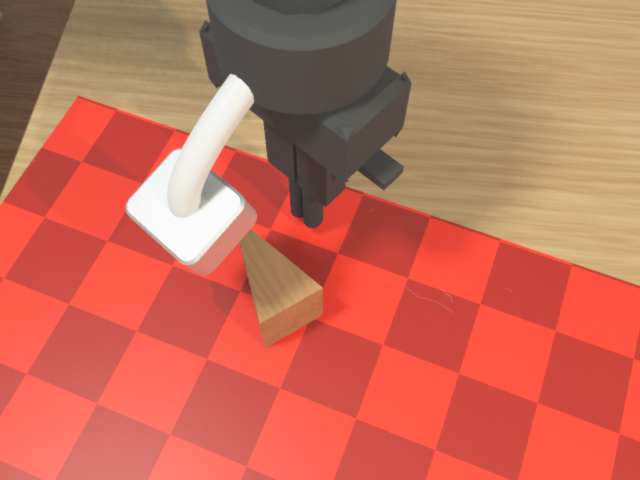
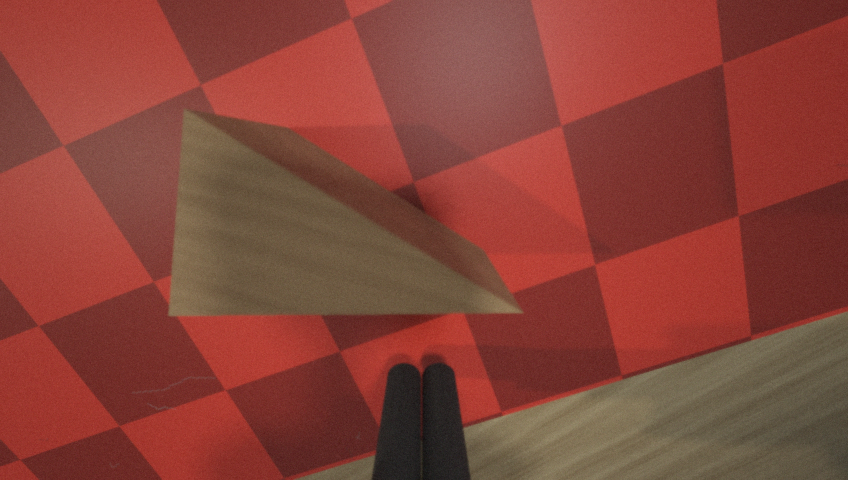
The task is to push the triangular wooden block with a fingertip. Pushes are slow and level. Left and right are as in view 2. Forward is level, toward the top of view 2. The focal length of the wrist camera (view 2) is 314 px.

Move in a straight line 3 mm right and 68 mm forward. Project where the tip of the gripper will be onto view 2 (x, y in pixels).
(434, 151)

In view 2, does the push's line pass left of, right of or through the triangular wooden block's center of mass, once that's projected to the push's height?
Right of it

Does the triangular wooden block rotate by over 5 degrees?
Yes.

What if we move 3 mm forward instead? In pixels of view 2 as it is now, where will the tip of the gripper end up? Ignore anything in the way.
(421, 370)

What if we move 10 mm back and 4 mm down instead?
(421, 397)

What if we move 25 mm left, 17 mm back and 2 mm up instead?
(344, 428)
